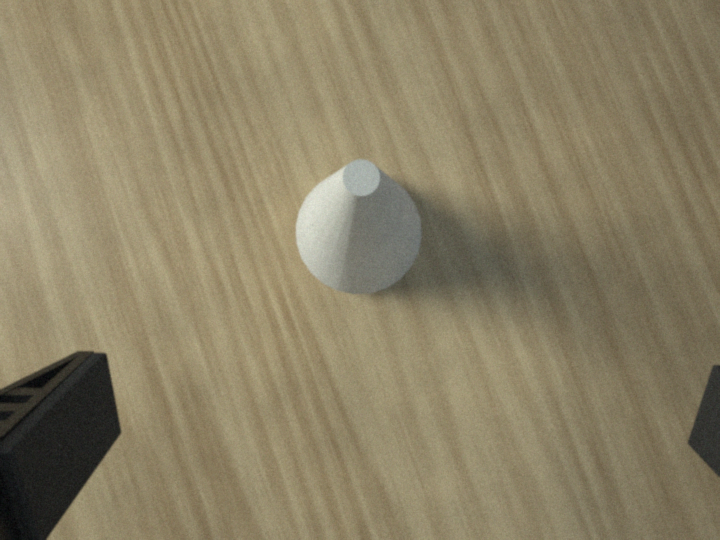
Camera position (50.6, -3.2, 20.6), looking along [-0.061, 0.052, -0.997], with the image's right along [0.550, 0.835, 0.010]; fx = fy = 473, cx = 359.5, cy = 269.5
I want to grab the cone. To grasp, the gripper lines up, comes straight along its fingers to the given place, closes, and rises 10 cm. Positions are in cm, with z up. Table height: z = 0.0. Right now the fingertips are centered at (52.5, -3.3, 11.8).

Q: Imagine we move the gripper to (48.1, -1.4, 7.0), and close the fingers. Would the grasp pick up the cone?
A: Yes

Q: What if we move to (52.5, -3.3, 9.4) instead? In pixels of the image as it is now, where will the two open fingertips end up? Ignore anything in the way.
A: (167, 374) and (624, 383)

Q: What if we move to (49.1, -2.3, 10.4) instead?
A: (107, 222) and (594, 232)

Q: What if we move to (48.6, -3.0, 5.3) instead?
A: (165, 249) and (492, 256)

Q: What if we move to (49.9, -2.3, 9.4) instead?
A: (148, 255) and (593, 264)

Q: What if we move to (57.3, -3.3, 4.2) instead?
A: (305, 474) and (619, 480)
